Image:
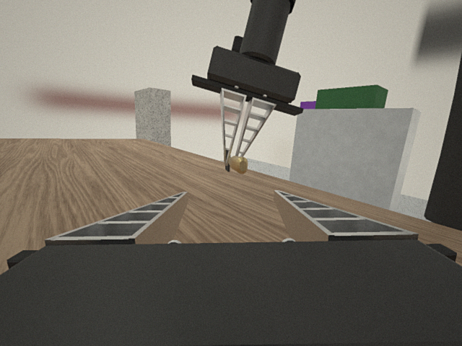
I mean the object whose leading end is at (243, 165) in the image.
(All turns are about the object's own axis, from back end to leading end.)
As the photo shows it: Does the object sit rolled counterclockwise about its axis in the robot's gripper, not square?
Yes
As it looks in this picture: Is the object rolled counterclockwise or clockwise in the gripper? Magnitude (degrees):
Counterclockwise, 11.9°
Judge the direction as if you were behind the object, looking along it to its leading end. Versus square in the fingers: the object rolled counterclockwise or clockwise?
Clockwise
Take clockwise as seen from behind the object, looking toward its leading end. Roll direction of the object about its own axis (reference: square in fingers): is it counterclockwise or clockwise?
Clockwise
